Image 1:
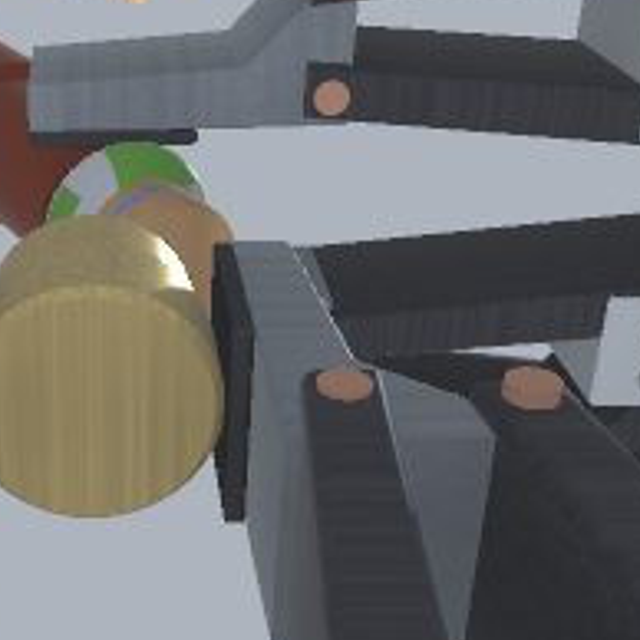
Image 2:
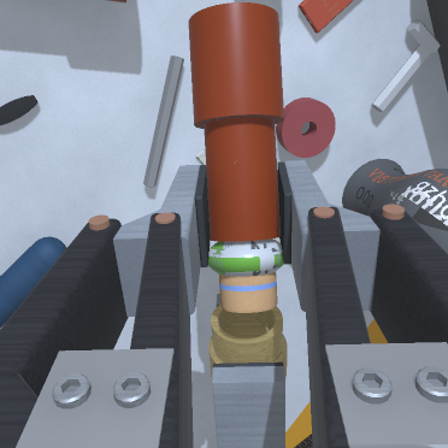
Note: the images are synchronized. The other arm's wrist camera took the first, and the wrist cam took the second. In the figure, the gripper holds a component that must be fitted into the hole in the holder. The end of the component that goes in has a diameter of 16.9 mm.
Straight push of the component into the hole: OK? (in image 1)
No. Tilt the component's rear end 26° right and 4° to the far side, pivoting on its tip. Shift the component 11 mm left and 2 mm to the near side. Then guide it straight in.
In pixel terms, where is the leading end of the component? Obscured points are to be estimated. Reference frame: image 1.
[182, 268]
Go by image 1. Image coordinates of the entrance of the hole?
[90, 311]
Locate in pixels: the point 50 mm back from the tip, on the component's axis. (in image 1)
[22, 153]
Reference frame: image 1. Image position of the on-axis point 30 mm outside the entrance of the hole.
[89, 218]
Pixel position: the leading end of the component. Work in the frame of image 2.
[249, 306]
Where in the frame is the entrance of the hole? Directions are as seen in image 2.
[246, 318]
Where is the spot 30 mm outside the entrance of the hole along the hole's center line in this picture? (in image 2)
[243, 240]
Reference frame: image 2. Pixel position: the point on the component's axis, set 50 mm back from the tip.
[239, 138]
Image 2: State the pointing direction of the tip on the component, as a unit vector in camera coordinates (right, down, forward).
[0.06, 1.00, 0.01]
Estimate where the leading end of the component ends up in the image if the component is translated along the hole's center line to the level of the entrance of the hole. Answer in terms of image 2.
[250, 343]
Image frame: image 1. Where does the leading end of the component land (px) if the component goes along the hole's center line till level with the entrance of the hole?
[190, 317]
